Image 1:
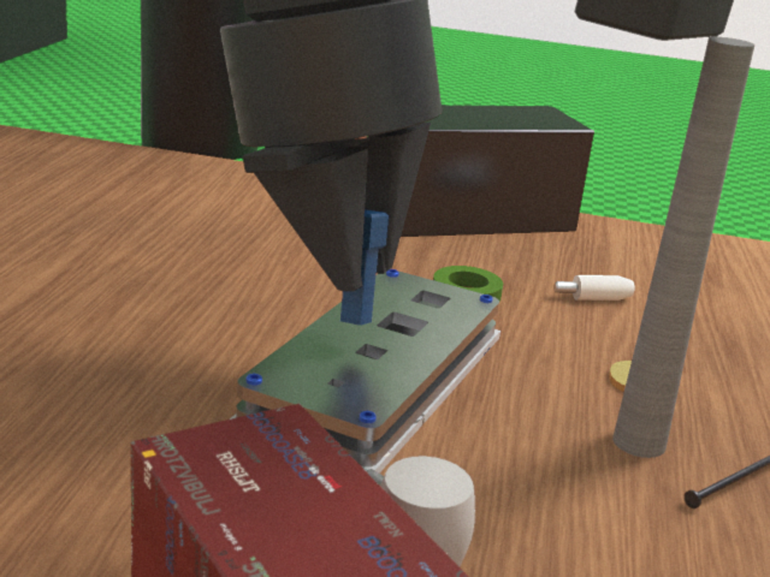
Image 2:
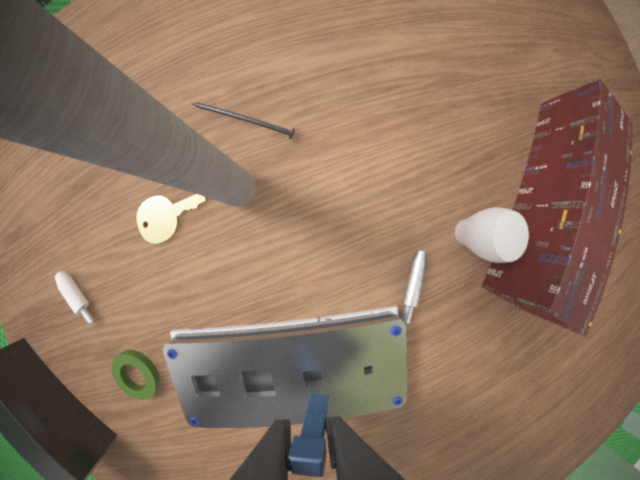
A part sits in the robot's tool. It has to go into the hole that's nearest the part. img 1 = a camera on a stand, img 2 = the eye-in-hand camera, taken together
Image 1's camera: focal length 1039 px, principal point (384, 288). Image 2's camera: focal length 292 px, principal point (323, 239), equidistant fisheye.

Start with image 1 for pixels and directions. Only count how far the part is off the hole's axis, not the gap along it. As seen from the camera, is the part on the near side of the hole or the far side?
far
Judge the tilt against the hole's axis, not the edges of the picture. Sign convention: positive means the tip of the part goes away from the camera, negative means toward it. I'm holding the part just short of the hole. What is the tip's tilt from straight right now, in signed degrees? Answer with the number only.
-14
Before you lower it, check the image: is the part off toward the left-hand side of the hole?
Yes
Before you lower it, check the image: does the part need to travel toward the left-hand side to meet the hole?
No
